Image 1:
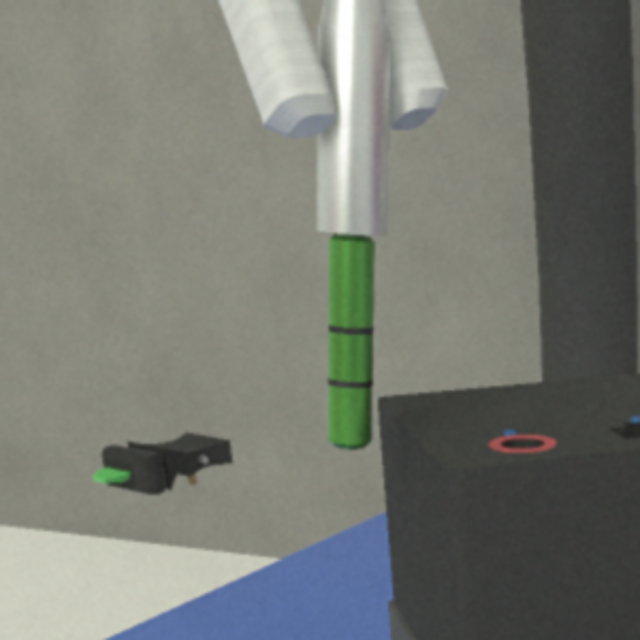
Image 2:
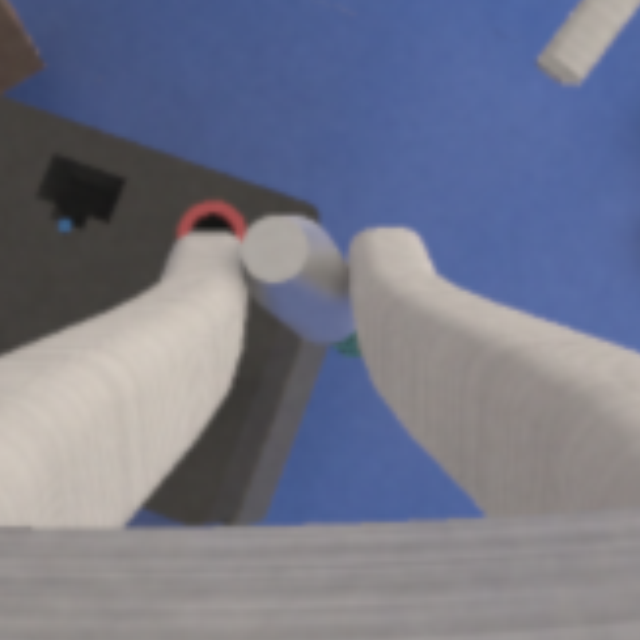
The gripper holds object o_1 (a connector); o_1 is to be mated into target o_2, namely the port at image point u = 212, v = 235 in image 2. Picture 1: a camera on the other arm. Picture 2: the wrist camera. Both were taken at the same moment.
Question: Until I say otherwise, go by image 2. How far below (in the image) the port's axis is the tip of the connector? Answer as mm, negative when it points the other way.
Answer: +14.9

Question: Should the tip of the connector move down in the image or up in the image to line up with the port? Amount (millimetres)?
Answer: up, 14.9 mm

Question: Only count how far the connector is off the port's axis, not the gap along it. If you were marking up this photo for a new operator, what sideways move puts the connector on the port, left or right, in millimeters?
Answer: Left, 20.7 mm

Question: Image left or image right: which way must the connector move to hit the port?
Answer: Image left

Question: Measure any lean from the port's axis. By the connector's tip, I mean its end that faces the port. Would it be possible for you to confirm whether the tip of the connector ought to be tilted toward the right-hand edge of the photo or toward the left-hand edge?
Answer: It ought to be tilted toward the left-hand edge.
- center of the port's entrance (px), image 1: (522, 443)
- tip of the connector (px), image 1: (349, 446)
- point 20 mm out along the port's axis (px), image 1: (518, 306)
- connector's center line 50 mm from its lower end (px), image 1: (354, 76)
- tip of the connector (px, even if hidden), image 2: (355, 336)
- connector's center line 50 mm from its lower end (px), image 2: (296, 273)
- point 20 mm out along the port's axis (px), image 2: (193, 202)
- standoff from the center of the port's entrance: 0.4 mm
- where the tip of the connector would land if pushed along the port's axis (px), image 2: (355, 336)
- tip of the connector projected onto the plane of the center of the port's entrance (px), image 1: (349, 449)
